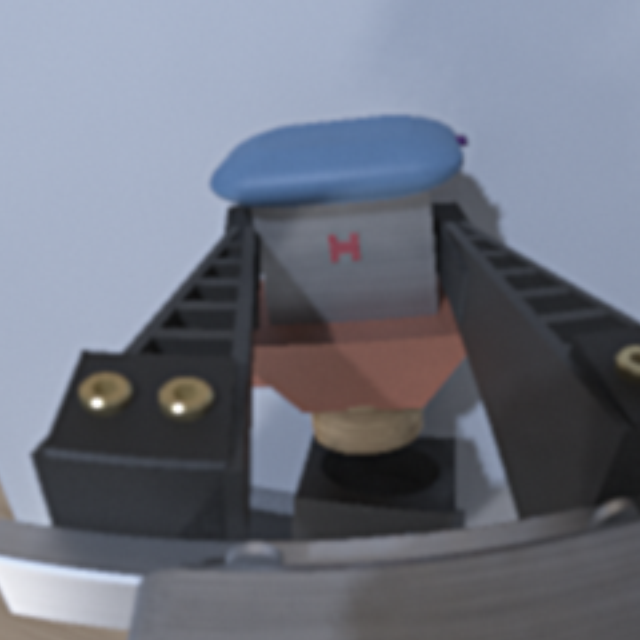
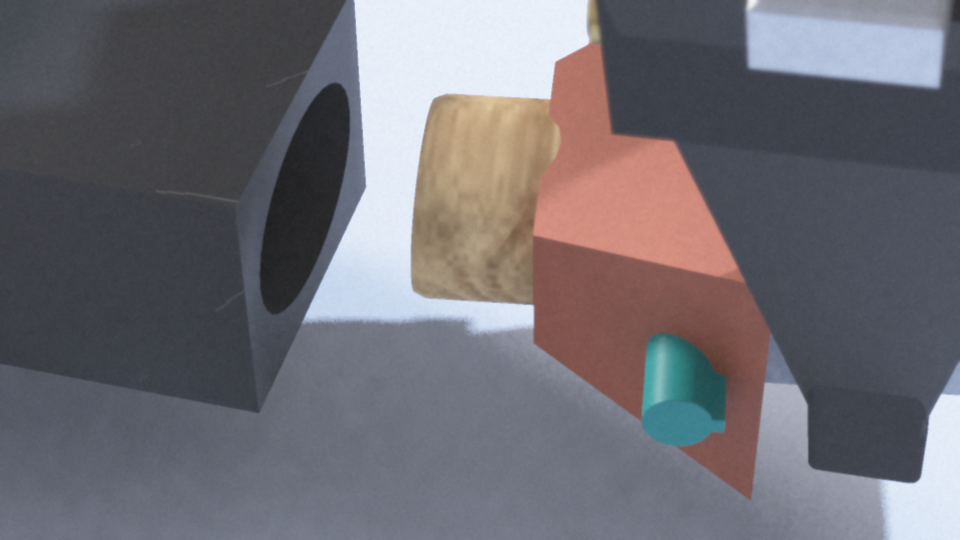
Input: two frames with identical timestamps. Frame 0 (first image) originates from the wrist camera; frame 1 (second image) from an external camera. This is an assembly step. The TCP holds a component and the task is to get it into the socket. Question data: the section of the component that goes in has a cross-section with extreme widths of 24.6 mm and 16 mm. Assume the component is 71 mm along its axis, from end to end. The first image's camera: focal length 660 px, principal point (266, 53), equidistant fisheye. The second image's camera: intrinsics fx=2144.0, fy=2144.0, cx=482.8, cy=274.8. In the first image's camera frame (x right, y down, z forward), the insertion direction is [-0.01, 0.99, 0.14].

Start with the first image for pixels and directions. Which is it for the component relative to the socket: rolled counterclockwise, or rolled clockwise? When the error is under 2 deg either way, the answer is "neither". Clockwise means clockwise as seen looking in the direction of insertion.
Counterclockwise

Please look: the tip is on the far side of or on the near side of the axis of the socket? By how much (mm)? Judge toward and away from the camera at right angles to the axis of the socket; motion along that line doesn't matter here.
Far side, 0.5 mm

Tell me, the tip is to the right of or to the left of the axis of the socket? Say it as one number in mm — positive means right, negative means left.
-3.9

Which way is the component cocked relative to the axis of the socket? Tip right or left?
Right

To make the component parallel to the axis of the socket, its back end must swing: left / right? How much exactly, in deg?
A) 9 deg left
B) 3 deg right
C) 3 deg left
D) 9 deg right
D
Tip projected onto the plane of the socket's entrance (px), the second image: (319, 175)
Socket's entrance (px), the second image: (307, 196)
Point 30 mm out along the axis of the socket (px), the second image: (601, 246)
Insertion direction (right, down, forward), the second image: [-0.97, -0.17, 0.20]
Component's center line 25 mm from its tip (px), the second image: (676, 208)

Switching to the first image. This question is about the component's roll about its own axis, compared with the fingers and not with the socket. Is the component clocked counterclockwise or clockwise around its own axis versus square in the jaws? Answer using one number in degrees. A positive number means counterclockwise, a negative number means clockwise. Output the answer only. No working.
-11

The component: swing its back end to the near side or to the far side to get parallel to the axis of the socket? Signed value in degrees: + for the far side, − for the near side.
0
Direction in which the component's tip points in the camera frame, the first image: [0.14, 0.98, 0.11]
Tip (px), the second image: (425, 193)
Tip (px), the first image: (368, 430)
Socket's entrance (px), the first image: (380, 467)
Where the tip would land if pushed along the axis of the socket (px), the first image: (364, 465)

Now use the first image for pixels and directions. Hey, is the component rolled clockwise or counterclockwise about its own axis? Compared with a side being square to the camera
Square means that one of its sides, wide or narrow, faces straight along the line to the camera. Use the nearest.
Clockwise
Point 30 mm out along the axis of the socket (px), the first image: (393, 367)

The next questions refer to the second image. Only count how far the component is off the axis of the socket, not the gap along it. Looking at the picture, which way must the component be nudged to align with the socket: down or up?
Down

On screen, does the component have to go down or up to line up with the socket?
Down

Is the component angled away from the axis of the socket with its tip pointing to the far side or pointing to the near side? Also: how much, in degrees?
Near side, 7 deg

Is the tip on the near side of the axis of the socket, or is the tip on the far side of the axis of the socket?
Far side
